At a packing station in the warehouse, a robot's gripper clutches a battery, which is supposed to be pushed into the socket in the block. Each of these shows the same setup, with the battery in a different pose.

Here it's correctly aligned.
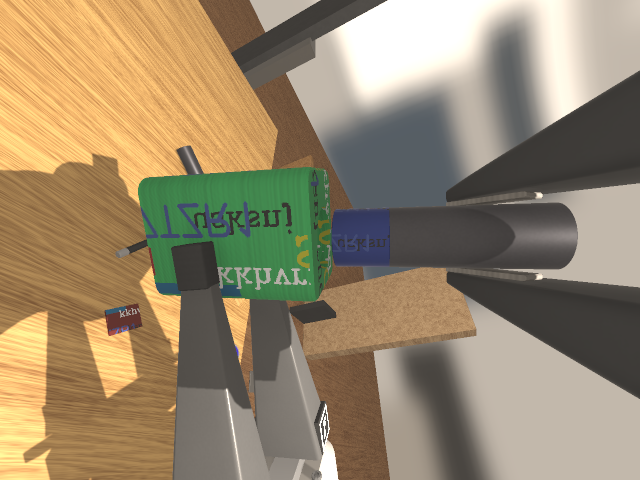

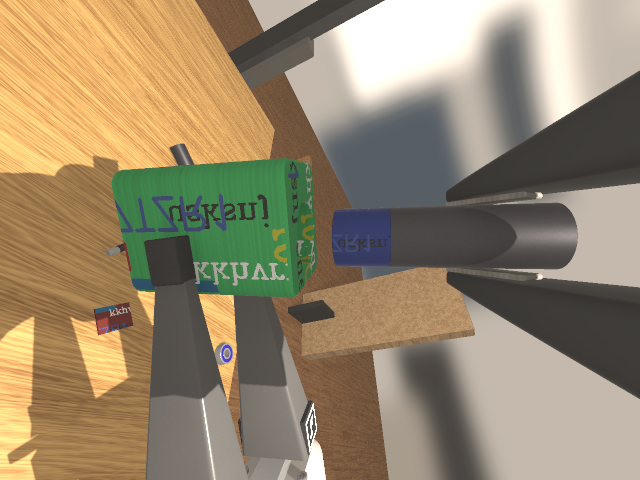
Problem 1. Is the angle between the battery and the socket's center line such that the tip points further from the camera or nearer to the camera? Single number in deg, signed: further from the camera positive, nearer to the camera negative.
-1
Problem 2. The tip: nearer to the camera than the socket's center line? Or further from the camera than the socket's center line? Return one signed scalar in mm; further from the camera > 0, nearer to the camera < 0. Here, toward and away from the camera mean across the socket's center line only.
3.3
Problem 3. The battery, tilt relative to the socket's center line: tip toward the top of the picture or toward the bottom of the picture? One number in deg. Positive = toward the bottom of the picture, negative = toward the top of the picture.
0
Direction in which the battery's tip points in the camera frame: [-0.98, 0.01, 0.20]
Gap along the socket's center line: 10.4 mm

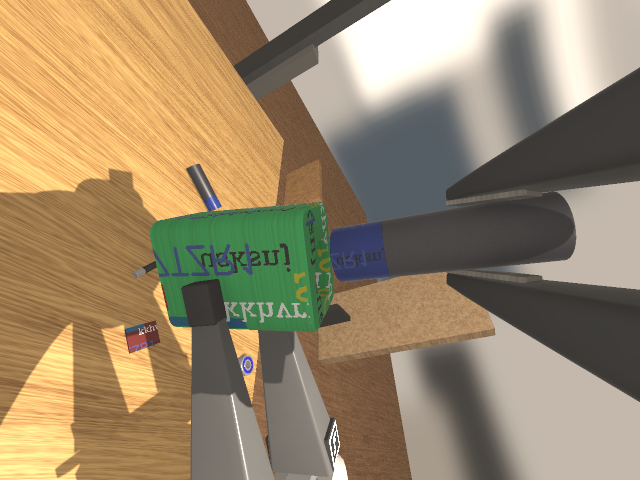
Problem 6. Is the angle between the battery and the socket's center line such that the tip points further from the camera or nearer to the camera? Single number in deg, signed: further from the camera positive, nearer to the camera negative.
6
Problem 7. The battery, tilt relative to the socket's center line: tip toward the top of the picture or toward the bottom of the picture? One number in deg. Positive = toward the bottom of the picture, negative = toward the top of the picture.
5
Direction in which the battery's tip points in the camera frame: [-0.93, 0.15, 0.34]
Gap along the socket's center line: 6.2 mm

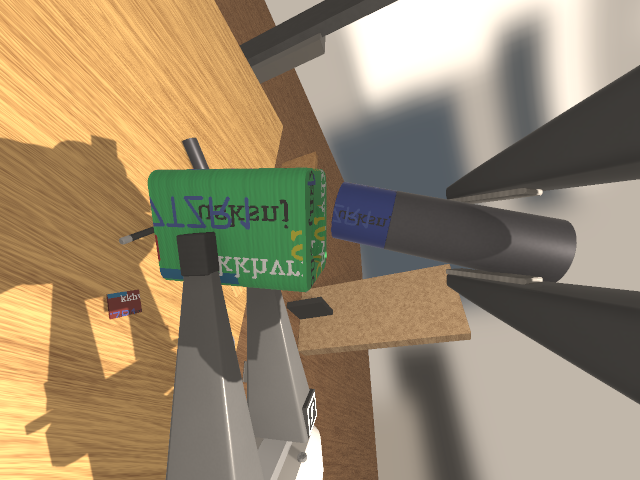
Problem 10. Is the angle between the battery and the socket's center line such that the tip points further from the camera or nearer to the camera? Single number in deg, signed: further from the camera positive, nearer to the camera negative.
1
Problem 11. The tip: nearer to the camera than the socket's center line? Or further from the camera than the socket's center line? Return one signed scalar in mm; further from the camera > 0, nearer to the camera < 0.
-5.8
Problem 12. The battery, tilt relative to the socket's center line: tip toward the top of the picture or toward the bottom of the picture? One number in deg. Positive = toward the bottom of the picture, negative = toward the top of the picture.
-10
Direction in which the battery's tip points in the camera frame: [-0.95, -0.21, 0.22]
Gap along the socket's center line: 8.5 mm

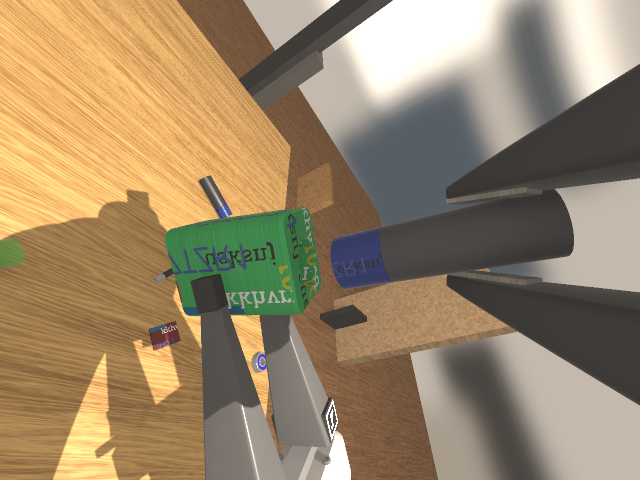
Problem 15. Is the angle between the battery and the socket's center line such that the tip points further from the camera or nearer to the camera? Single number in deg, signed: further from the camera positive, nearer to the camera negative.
8
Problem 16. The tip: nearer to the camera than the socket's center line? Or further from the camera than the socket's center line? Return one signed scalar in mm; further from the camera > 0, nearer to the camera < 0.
-13.2
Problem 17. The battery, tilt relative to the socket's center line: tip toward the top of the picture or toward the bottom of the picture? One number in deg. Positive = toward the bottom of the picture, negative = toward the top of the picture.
6
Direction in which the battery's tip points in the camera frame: [-0.88, 0.21, 0.42]
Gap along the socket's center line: 19.2 mm

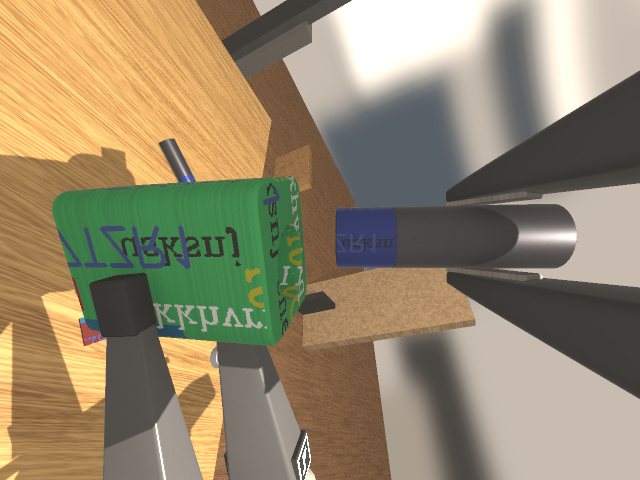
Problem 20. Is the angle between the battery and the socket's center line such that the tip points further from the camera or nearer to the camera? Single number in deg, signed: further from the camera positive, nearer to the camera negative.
-7
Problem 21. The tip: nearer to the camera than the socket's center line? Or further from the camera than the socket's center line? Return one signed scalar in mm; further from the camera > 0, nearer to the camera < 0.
14.9
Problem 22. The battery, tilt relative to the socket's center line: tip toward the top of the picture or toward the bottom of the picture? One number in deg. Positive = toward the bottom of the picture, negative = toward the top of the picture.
0
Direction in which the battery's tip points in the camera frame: [-1.00, 0.01, 0.10]
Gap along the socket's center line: 11.6 mm

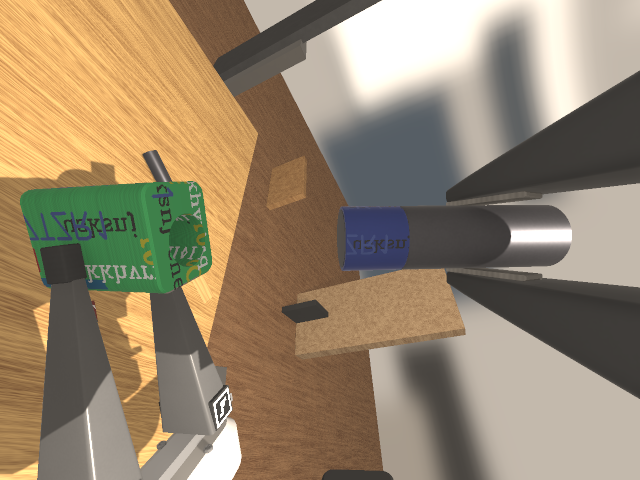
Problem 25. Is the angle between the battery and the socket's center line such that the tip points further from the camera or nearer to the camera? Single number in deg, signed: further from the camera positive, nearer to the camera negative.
-16
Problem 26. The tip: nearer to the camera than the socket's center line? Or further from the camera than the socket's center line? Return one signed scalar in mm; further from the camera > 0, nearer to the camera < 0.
-16.8
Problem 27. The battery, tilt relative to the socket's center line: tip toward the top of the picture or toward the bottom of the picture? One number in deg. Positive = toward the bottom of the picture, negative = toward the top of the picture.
0
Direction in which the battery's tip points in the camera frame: [-1.00, 0.01, -0.06]
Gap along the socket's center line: 69.5 mm

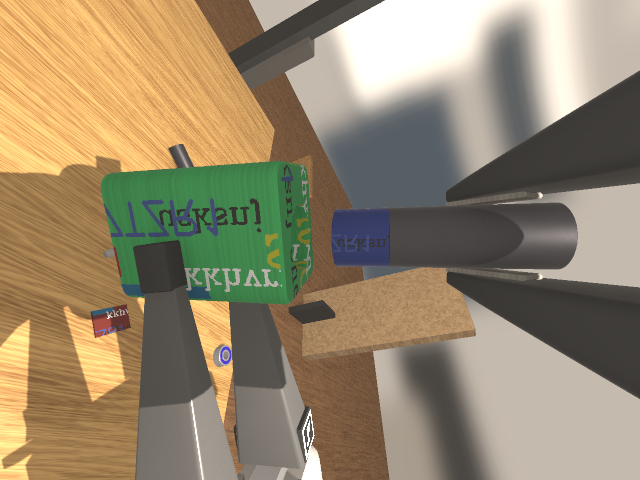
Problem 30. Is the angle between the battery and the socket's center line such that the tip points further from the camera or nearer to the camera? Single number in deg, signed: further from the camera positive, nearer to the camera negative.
0
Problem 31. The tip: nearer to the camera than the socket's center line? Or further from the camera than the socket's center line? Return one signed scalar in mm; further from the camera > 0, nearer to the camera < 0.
7.0
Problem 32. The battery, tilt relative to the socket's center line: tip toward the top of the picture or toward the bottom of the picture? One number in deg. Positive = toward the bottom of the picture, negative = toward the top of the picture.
0
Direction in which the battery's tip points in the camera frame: [-0.98, 0.01, 0.22]
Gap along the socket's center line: 11.2 mm
